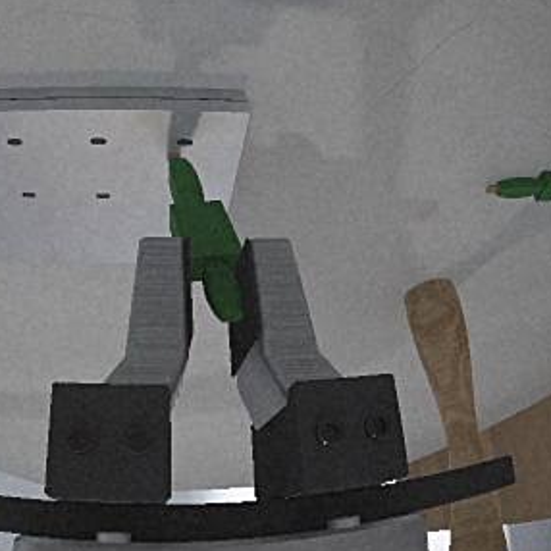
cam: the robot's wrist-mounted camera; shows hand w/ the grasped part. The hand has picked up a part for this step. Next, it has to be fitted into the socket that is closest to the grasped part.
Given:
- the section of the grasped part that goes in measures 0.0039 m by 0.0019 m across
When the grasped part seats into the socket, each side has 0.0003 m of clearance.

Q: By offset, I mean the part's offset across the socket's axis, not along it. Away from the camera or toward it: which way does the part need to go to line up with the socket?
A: toward

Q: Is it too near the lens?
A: No

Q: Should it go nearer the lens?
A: Yes

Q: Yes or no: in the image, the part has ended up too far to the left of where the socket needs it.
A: Yes

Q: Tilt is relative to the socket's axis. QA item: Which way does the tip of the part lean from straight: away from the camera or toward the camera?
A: The tip leans 17° away from the camera.

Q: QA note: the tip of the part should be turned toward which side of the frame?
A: Right
